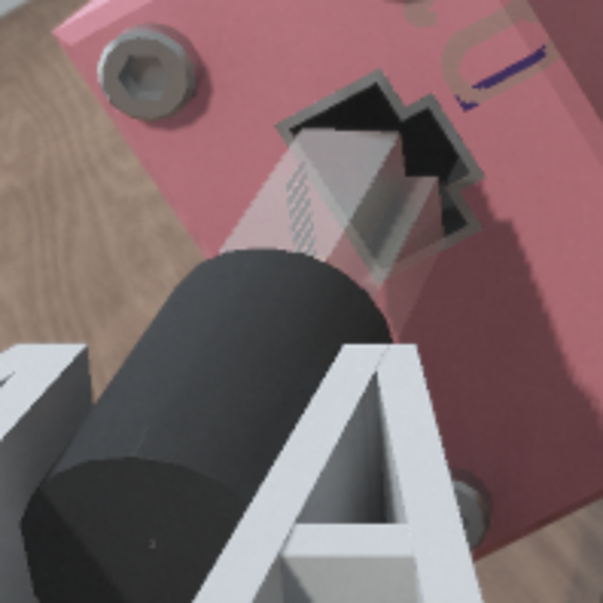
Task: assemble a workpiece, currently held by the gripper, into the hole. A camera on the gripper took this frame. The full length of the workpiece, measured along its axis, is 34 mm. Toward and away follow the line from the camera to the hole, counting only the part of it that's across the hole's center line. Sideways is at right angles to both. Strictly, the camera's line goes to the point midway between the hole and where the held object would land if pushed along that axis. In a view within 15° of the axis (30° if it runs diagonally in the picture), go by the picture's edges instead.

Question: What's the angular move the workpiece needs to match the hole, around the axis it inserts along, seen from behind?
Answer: 29 degrees counterclockwise
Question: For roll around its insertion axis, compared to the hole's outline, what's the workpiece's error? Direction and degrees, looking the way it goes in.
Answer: Clockwise 29°
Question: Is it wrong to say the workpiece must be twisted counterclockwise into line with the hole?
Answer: No
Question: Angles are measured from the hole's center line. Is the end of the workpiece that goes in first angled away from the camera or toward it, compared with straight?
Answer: toward
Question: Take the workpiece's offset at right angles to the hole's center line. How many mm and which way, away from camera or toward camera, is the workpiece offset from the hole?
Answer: 1.2 mm toward the camera.
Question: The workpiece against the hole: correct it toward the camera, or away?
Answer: away
